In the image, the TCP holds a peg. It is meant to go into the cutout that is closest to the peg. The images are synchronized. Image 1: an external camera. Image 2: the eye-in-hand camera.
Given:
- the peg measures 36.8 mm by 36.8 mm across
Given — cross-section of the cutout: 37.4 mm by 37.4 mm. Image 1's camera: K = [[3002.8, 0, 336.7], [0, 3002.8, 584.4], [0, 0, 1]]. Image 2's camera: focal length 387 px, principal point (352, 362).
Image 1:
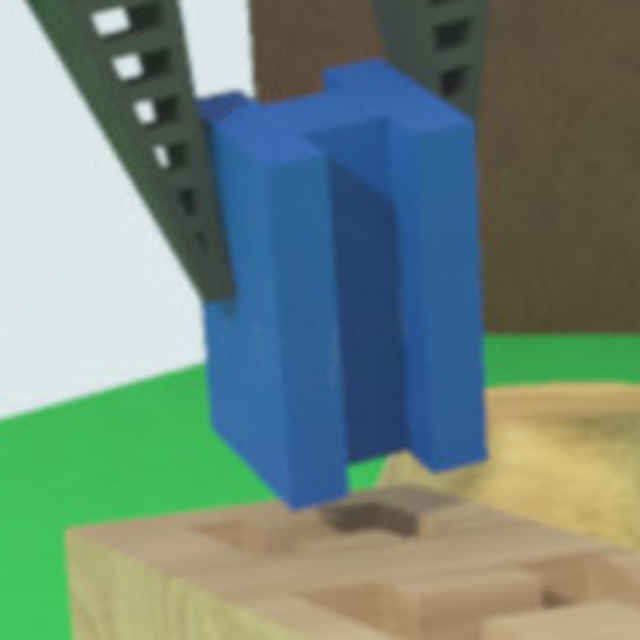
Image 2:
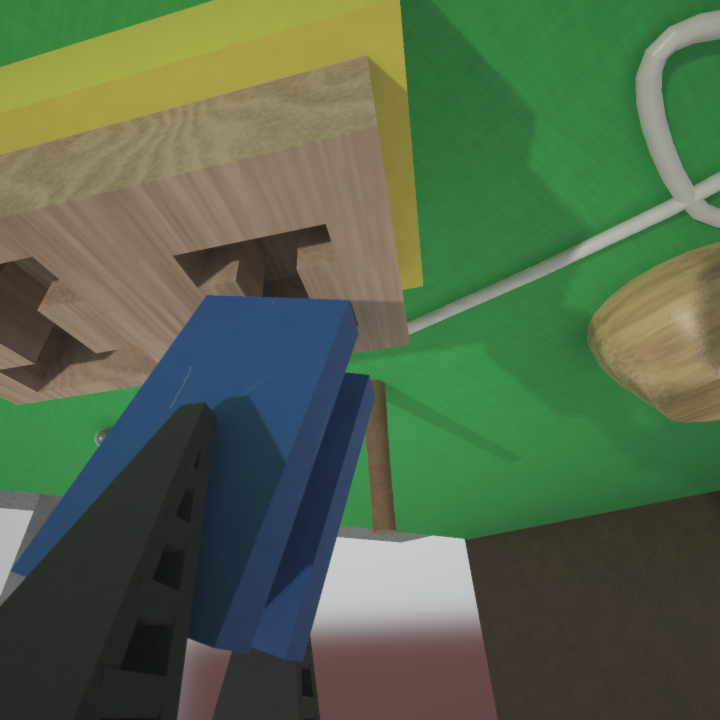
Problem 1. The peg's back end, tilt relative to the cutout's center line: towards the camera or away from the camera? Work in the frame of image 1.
towards
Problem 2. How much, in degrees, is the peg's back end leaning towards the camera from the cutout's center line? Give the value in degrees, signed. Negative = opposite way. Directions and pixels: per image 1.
+18
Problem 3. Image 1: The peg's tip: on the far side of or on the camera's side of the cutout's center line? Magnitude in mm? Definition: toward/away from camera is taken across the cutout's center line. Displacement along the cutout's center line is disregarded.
far side, 6.4 mm
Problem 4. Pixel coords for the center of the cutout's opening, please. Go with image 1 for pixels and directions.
(320, 528)
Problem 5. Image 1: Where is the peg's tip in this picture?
(347, 444)
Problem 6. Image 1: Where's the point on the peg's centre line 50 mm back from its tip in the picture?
(329, 177)
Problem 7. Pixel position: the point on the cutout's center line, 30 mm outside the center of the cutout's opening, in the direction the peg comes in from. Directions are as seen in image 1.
(309, 357)
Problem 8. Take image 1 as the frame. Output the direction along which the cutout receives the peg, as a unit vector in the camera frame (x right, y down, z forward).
[0.06, 0.98, 0.19]
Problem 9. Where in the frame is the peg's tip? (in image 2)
(297, 350)
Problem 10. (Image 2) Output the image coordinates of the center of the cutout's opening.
(276, 295)
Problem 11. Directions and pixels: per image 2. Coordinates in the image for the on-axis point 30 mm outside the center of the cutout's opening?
(267, 393)
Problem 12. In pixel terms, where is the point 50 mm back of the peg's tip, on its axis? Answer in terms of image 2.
(207, 549)
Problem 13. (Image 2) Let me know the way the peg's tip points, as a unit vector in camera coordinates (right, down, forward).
[0.26, -0.77, 0.58]
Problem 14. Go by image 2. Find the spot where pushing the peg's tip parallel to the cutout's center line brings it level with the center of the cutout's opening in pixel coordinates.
(299, 311)
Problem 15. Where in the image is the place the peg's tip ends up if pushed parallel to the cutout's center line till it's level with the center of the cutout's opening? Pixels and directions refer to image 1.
(352, 520)
